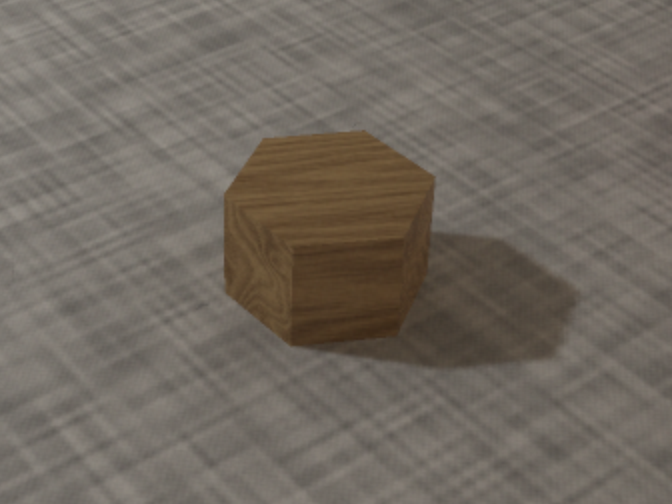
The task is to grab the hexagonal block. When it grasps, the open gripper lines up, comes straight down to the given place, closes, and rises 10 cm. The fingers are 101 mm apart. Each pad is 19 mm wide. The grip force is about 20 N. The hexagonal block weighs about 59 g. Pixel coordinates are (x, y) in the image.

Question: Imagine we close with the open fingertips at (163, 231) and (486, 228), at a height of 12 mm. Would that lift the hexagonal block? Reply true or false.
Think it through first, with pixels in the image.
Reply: Way in: clear.
The fingers overlap it by 25 mm from their tips.
Width at the pads: 60 mm
Once gripped, the pads press on it about 10° from head-on.
Weight: about 59 g
Center of mass: (328, 235), 11 mm horizontally from the middle of where it's gripped
The pads can hold that.
Answer: true
